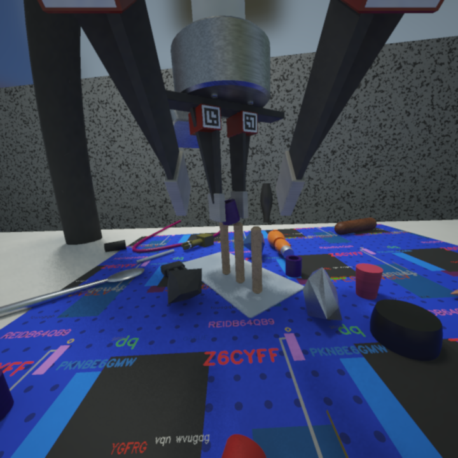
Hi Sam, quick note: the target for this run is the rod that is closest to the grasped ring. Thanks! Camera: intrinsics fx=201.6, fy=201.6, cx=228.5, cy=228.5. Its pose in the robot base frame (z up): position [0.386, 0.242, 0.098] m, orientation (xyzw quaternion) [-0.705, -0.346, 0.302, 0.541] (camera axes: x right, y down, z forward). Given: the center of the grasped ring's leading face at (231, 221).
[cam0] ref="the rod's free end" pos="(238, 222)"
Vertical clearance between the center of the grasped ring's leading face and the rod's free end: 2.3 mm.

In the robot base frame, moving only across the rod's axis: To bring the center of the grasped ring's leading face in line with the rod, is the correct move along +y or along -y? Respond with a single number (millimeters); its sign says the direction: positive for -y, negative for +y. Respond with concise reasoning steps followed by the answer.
Move right ≈ 6.4 mm, along [0.59, 0.80, 0.00]
Move farther from the camera ≈ 3.9 mm, along [-0.80, 0.59, 0.00]
y: 6.4 × 0.8 + 3.9 × 0.59 = 7.4 mm
Final answer: -7.4
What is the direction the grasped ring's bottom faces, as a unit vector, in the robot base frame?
[0.03, 0.25, -0.97]
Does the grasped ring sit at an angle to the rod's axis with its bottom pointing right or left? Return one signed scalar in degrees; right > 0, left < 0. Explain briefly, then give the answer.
Bottom at (231, 221)
10 mm back along its center line: (228, 212)
If it were straight, that would be at (230, 211)
The difference has a component of 2.3 px left
At about 1.04 px/mm, that's 2.3 / 1.04 = 2.2 mm
Its top leans asin(2.2 / 10) = 13° that way, so its bottom points right
Final answer: 13
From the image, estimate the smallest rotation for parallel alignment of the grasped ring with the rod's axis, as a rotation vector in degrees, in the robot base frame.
[-15, 2, 0]
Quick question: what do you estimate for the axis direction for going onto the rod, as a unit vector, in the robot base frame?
[0.00, 0.00, -1.00]
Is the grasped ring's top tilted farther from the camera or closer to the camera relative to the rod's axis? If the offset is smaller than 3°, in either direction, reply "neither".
Closer
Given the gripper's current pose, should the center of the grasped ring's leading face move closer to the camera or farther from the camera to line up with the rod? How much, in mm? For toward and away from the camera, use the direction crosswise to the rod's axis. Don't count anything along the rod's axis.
Unclear from this view: somewhere between 8.0 mm closer and 12.0 mm farther. I'd look again from closer, or from another side.
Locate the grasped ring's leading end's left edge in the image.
(222, 223)
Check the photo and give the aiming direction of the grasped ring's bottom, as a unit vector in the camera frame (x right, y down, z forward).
[0.27, 0.90, 0.34]
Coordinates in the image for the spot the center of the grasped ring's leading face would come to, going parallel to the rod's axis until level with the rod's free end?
(231, 223)
